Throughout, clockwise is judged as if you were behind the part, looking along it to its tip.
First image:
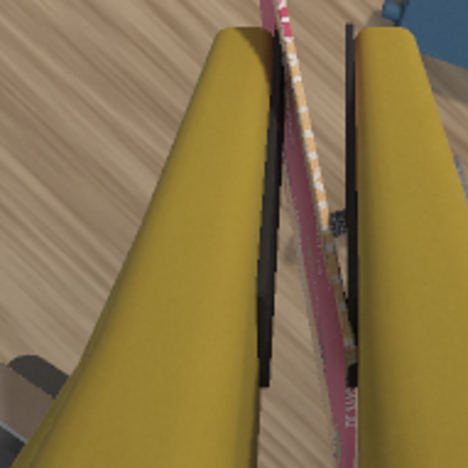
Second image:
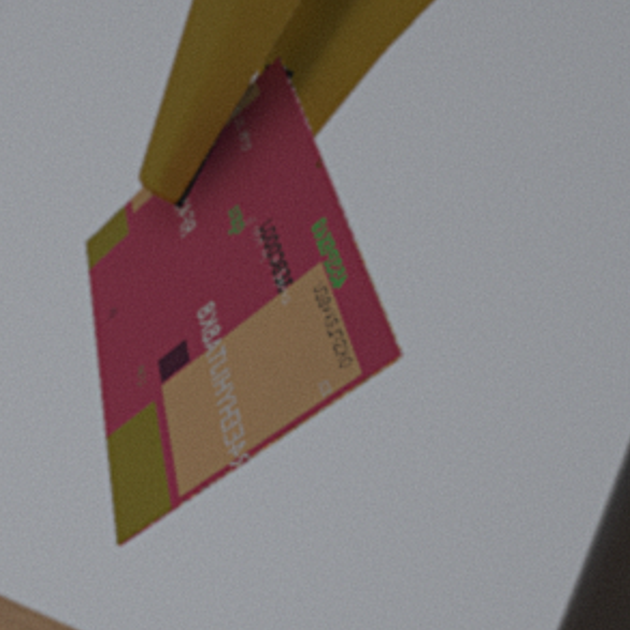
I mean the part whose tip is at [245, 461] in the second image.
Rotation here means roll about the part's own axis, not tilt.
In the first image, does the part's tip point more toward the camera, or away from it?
away
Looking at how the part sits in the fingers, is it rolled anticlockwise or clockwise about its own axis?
anticlockwise
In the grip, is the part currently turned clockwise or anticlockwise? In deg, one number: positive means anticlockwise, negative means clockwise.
13
